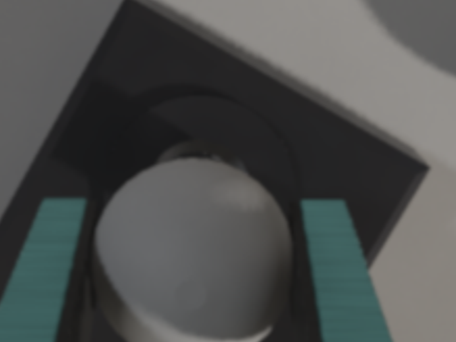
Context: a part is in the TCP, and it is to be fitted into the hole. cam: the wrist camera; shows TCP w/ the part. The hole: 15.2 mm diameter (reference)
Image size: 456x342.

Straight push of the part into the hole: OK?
Yes. It's lined up and straight, so push it straight in.
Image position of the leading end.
(196, 197)
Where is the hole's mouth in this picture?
(199, 190)
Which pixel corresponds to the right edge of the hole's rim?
(250, 190)
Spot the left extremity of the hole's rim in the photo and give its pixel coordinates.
(147, 190)
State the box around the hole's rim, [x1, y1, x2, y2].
[148, 140, 249, 240]
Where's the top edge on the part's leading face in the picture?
(196, 151)
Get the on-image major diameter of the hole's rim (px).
103
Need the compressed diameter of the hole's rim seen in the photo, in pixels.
100
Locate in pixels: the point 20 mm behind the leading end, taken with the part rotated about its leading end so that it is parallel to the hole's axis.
(194, 237)
